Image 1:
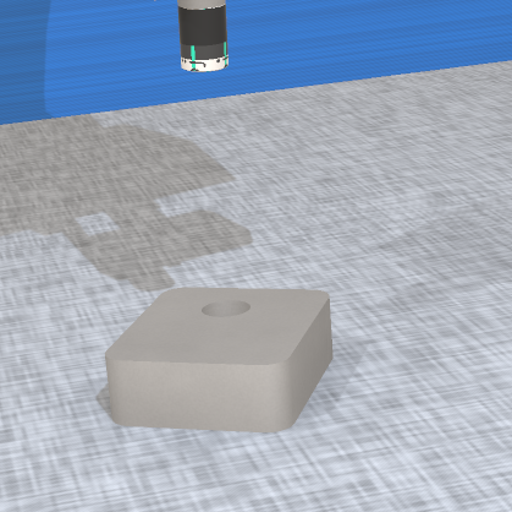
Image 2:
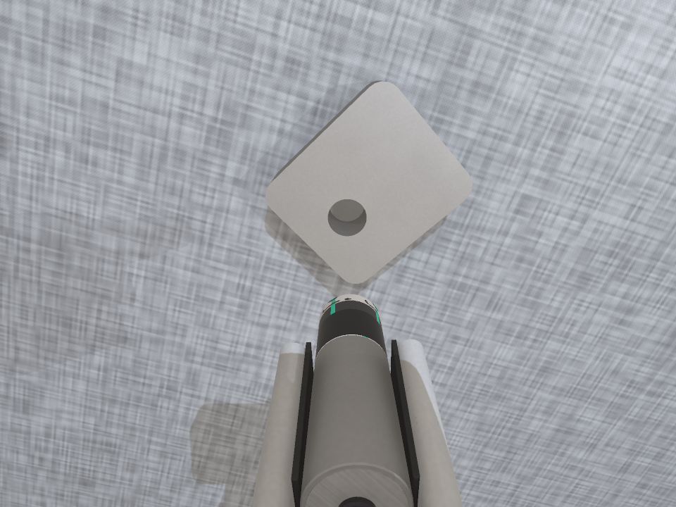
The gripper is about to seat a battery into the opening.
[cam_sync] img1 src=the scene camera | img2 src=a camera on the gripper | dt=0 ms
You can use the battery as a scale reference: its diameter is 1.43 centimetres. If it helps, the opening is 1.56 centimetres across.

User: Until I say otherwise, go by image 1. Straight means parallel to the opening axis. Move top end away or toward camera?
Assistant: away
